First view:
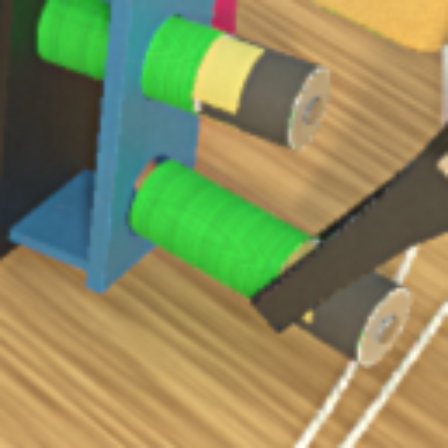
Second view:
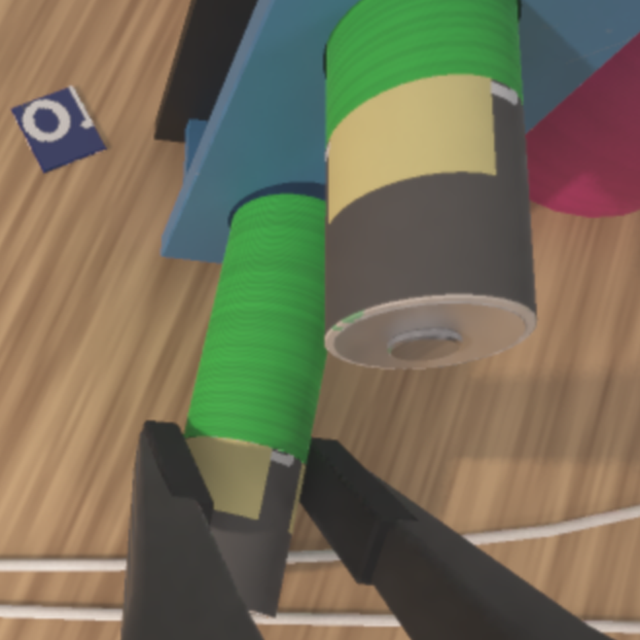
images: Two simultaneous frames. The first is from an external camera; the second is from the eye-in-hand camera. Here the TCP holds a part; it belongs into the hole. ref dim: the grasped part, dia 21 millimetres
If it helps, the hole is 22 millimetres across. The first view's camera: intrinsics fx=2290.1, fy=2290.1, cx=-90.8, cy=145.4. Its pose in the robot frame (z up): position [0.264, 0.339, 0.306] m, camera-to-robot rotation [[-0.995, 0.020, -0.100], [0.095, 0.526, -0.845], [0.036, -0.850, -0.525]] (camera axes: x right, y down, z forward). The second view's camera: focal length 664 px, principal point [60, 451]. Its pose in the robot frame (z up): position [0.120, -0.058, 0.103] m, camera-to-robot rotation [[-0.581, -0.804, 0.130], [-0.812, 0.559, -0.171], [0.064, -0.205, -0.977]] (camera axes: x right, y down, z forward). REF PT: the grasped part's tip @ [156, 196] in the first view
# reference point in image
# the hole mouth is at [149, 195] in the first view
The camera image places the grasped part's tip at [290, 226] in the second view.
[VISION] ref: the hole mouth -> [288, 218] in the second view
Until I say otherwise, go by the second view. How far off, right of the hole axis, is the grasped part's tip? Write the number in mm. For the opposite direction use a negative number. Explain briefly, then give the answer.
Tip at [290, 226], hole at [288, 218]
Gap along the axis ≈ 1.7 mm
Pushed straight in, it lands at [290, 218]
Its miss has a component of 1.9 px right
Scale that way ≈ 5.75 px/mm
Offset = 1.9 / 5.75 = 0.3 mm
Answer: 0.3
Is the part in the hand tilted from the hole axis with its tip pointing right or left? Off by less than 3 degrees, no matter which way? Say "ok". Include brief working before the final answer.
Tip at [290, 226]
50 mm back along its center line: [234, 487]
If it were straight, that would be at [285, 494]
The difference has a component of 50.6 px left
At about 6.15 px/mm, that's 50.6 / 6.15 = 8.2 mm
Its back end leans asin(8.2 / 50) = 9° that way, so its tip points right
Answer: Right
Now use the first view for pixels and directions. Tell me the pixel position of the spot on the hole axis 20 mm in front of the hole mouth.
[219, 222]
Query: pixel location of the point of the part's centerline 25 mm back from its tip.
[234, 241]
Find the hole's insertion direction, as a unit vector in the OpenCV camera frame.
[-0.82, -0.33, 0.48]
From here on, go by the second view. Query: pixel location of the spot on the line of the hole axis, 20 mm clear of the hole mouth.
[286, 318]
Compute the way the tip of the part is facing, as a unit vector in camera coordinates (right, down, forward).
[0.25, -0.95, 0.17]
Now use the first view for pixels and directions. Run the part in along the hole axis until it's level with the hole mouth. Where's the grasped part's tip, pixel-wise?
[150, 194]
